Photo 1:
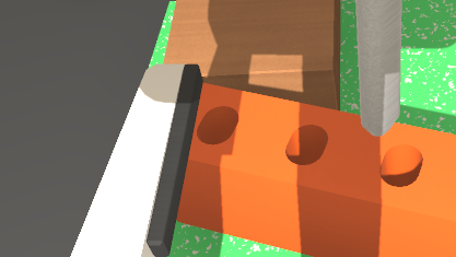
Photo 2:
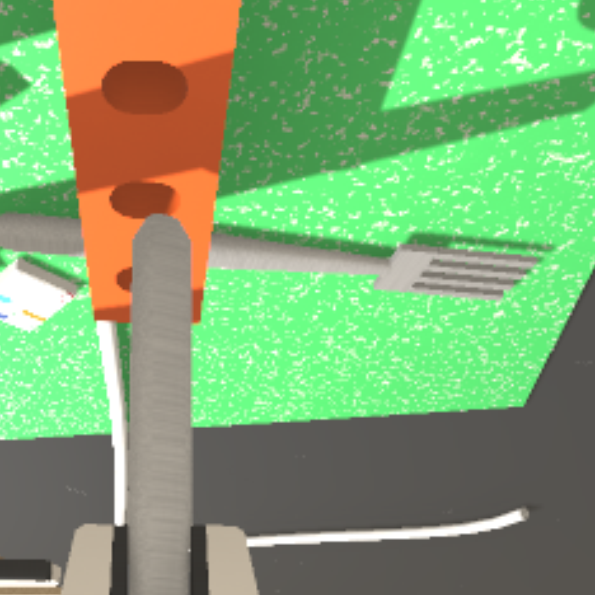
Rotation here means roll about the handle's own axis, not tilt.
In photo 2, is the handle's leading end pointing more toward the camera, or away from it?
away

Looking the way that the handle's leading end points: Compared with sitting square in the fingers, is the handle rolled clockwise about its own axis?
yes

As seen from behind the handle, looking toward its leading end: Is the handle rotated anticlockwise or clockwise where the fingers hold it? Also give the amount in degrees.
clockwise, 22°

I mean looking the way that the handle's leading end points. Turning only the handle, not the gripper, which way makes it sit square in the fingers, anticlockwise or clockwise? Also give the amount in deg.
anticlockwise, 22°
